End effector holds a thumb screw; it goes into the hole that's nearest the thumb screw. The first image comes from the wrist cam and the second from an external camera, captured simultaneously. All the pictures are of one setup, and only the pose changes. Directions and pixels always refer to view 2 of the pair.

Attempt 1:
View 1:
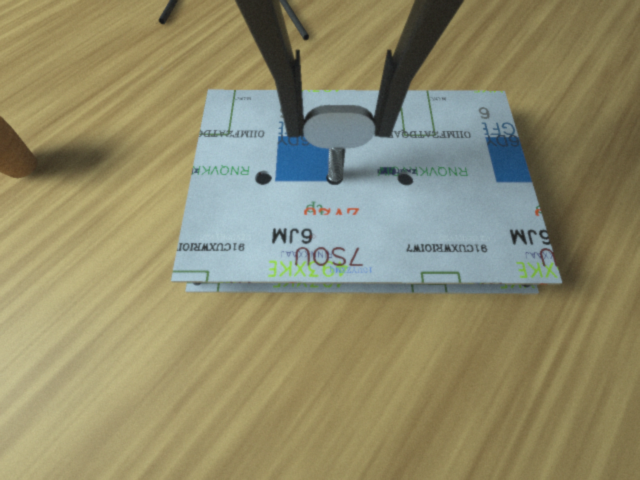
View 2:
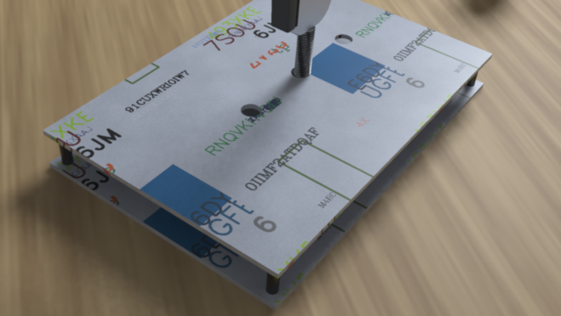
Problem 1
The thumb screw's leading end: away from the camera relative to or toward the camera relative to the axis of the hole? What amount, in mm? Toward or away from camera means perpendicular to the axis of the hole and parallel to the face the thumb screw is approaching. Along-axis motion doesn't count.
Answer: 1.1 mm toward
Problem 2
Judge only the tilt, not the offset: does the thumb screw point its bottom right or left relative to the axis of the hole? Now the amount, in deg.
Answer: 0°
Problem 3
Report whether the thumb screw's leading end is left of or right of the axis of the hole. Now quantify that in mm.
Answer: 0.9 mm right

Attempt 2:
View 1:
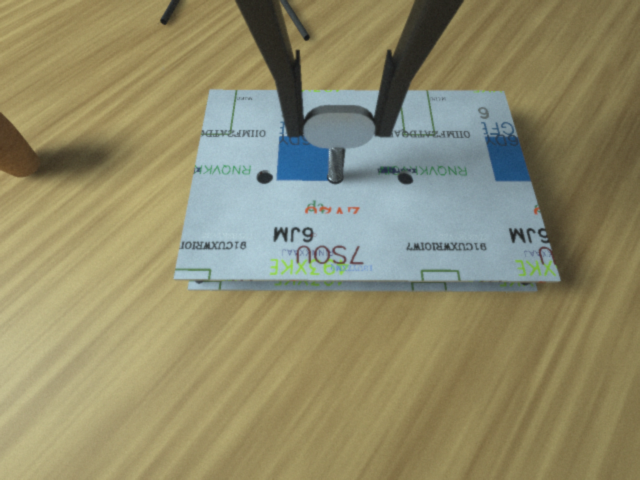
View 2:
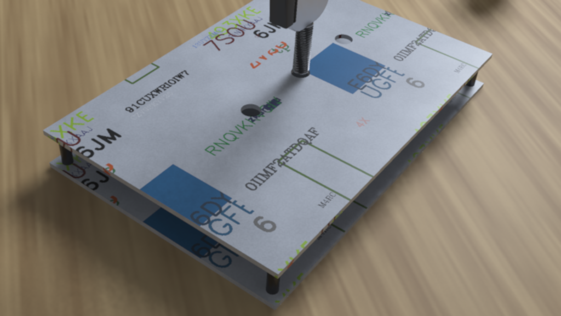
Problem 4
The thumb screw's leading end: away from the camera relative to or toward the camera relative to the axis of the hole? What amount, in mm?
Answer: 0.0 mm
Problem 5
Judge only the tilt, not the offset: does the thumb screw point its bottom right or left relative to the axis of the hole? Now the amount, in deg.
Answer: 0°
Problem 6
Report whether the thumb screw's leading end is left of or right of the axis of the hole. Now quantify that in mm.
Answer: 0.0 mm

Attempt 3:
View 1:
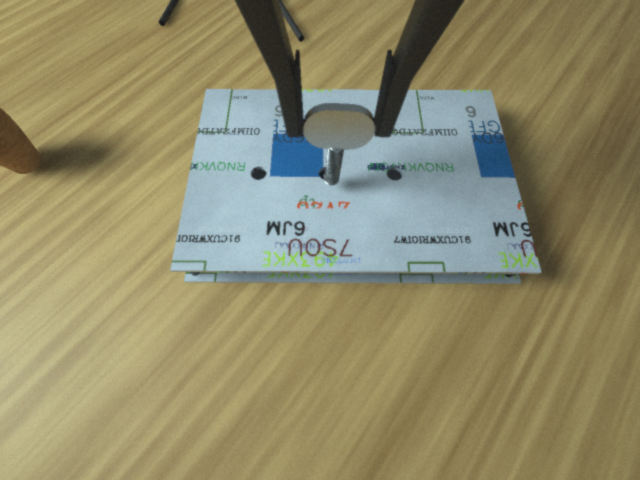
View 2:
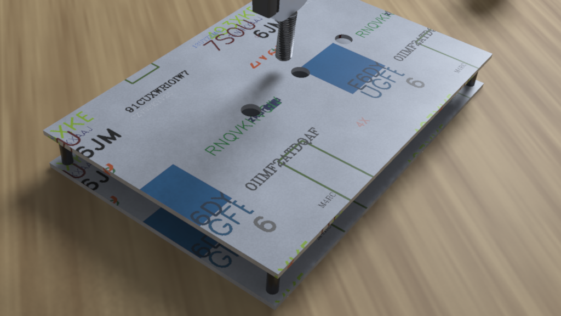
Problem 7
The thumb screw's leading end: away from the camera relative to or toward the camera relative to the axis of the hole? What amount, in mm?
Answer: 2.6 mm away
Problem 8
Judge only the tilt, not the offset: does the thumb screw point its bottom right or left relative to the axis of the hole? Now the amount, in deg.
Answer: 2° left
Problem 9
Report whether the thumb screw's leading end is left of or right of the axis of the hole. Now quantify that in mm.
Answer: 8.6 mm left
